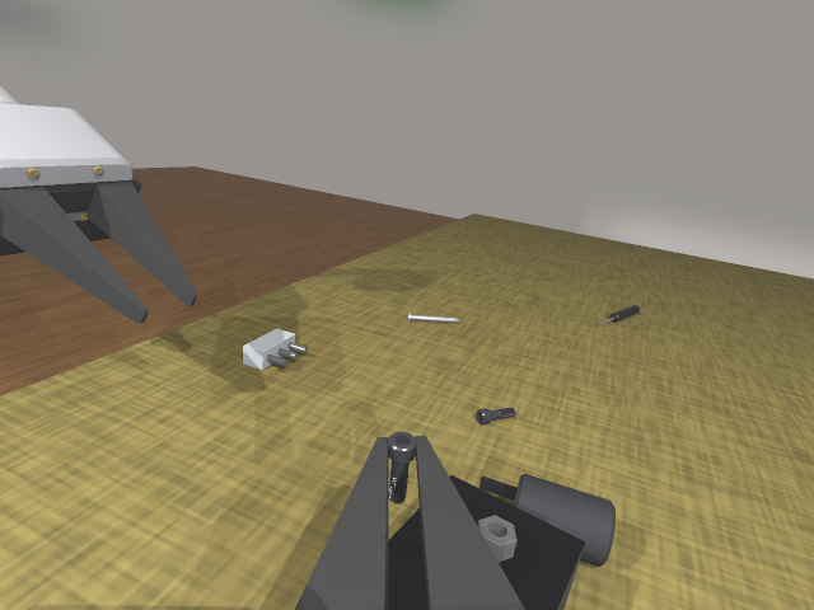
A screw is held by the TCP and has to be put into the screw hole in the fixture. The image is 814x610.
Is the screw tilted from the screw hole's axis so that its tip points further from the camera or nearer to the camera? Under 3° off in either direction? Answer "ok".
Further
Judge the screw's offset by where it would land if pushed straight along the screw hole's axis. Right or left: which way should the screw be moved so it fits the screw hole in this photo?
right
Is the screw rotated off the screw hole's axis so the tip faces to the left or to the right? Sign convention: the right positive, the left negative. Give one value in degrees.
+2
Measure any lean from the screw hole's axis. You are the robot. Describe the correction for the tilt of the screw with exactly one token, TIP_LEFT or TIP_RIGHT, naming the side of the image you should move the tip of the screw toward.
TIP_LEFT
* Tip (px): (397, 497)
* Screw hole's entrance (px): (497, 529)
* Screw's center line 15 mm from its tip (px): (400, 463)
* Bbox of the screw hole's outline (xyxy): [487, 521, 507, 536]
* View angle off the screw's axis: 44°
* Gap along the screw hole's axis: 0.20 cm
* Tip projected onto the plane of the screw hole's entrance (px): (396, 502)
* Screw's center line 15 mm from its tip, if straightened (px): (402, 461)
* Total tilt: 6°
